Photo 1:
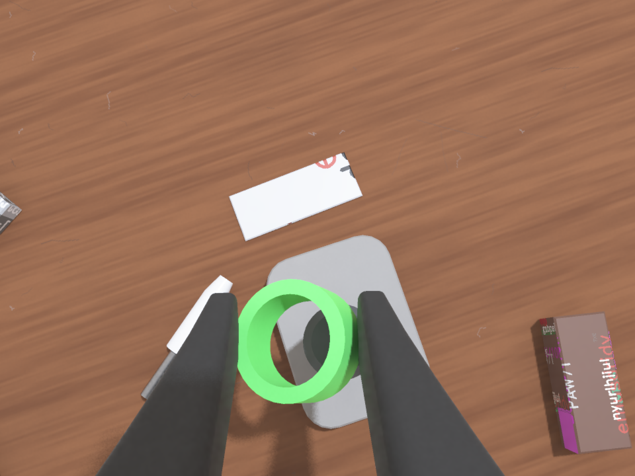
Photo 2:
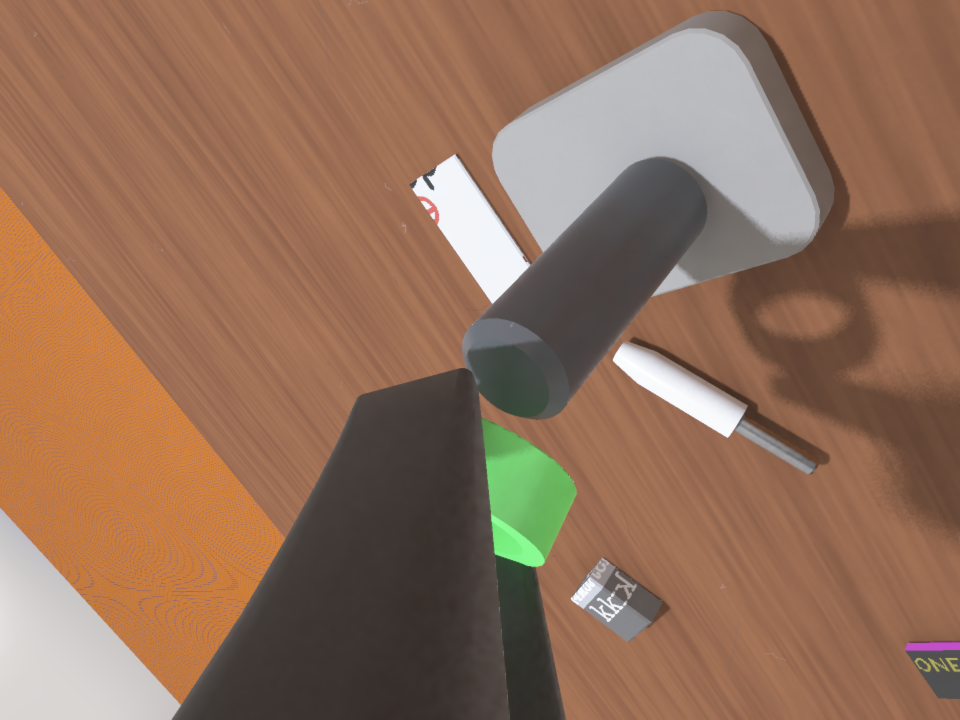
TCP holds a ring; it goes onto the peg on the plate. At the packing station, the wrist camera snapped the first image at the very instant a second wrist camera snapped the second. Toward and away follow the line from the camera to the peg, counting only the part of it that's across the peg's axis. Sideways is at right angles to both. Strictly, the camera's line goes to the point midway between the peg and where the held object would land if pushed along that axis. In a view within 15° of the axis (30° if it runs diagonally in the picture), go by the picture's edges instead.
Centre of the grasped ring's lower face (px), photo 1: (308, 343)
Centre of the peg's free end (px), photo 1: (340, 341)
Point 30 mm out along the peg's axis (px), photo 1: (340, 340)
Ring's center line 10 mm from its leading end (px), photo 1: (288, 340)
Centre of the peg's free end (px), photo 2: (506, 378)
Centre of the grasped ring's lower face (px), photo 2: (495, 453)
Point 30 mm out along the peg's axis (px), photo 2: (375, 528)
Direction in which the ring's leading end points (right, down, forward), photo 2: [0.45, -0.82, 0.36]
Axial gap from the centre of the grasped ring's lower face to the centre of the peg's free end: 8 mm
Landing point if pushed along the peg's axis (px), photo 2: (523, 418)
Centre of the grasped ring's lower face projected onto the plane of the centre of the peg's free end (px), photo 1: (309, 343)

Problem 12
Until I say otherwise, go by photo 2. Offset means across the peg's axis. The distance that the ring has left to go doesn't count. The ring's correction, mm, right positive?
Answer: -5 mm

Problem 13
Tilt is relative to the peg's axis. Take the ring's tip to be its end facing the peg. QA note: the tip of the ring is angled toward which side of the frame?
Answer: Left

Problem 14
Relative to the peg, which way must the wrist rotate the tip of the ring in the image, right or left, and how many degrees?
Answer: Right, 12 degrees

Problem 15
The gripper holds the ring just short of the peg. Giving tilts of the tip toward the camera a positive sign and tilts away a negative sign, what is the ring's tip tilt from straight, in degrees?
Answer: +18°

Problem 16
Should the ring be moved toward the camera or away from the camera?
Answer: toward the camera

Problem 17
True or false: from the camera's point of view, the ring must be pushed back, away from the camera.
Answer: False
